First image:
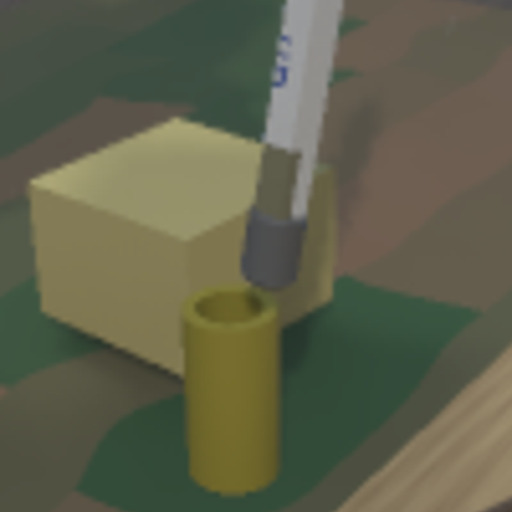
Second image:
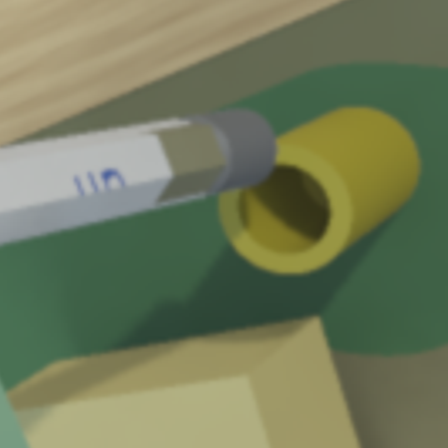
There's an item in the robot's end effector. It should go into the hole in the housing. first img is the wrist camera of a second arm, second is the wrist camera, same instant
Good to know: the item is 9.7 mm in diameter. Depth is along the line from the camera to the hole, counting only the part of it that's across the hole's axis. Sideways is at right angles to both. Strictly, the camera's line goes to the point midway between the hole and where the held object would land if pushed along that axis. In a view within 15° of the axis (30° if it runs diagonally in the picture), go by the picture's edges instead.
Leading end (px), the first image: [267, 279]
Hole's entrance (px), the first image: [229, 307]
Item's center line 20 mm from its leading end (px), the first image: [286, 167]
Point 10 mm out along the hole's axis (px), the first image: [228, 255]
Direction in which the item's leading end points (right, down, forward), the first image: [-0.12, 0.81, 0.57]
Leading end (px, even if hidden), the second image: [244, 146]
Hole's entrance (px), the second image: [283, 209]
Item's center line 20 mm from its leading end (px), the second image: [156, 164]
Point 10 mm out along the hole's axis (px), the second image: [257, 224]
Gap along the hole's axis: 9.2 mm
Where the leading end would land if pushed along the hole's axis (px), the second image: [268, 135]
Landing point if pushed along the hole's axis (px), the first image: [268, 326]
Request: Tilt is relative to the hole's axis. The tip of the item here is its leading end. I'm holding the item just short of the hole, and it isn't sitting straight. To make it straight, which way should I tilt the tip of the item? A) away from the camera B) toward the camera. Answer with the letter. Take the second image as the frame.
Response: A
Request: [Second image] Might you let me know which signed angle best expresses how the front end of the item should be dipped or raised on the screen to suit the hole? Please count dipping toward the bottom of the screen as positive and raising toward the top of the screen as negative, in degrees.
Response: -8°
